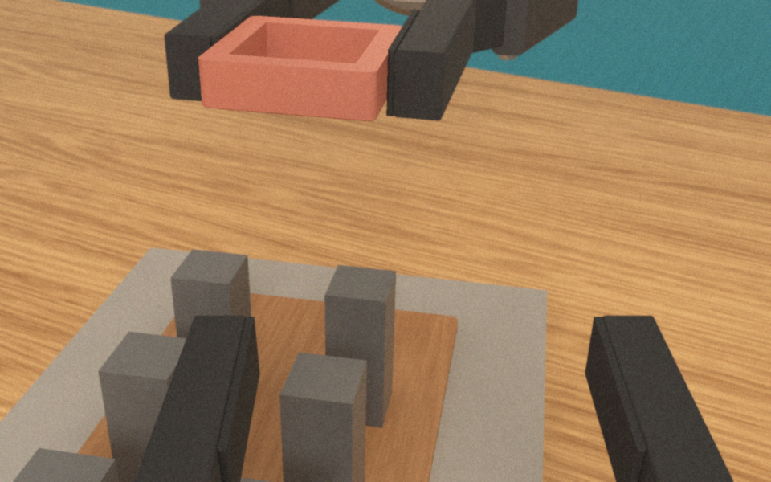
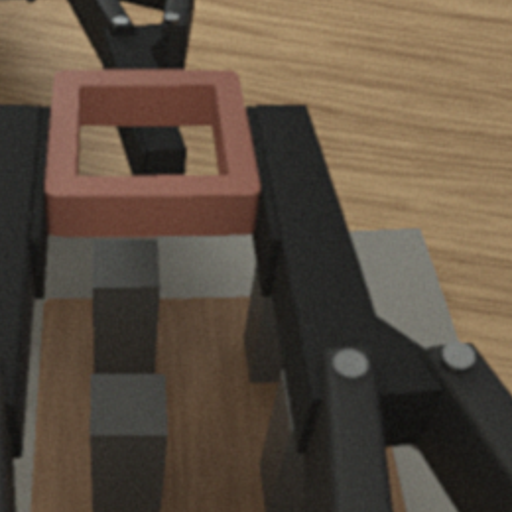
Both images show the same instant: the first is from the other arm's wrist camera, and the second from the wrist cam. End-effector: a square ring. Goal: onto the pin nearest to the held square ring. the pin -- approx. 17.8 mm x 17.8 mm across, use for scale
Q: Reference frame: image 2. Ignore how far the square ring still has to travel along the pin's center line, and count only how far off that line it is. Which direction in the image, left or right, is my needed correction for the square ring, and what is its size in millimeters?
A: Left, 2.5 mm

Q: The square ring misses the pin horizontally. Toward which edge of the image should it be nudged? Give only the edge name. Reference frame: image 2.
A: left
